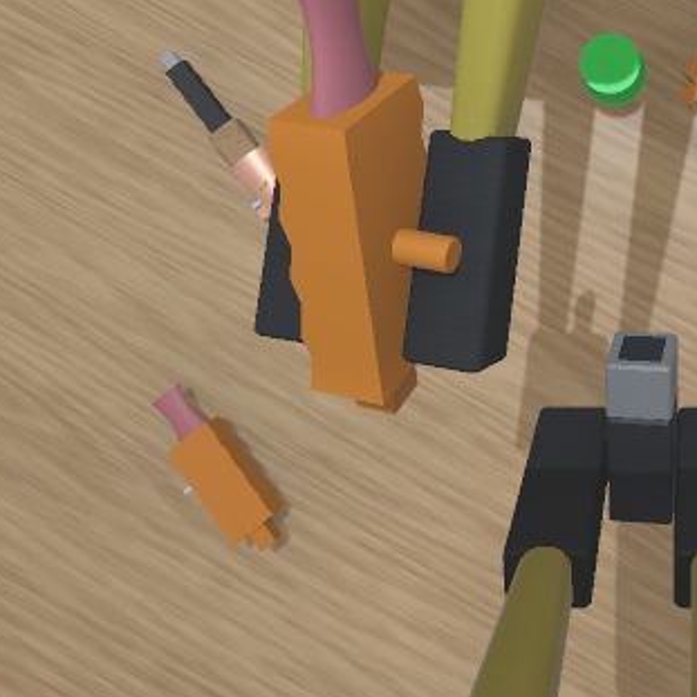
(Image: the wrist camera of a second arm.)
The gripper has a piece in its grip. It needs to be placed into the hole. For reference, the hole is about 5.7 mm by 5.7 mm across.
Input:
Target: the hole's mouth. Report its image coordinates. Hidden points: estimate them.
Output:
(642, 348)
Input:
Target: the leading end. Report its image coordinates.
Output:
(388, 395)
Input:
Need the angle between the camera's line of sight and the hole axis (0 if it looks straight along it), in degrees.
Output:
58 degrees
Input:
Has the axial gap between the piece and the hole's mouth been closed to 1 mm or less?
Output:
yes
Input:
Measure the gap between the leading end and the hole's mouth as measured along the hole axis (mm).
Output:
0.6 mm
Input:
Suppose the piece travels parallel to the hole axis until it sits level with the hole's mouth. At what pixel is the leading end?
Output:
(388, 400)
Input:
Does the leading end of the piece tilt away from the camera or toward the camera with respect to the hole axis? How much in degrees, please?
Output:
away, 9 degrees
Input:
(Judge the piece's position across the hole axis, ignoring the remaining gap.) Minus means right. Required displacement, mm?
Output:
-31.2 mm
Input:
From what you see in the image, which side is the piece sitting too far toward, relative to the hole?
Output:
The left
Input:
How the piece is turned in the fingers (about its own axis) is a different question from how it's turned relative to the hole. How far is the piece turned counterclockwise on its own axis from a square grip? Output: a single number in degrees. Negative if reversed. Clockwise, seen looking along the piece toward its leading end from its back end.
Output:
0
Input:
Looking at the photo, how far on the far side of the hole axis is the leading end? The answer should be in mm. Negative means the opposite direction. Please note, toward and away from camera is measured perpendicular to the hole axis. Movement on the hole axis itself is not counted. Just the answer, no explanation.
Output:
-4.6
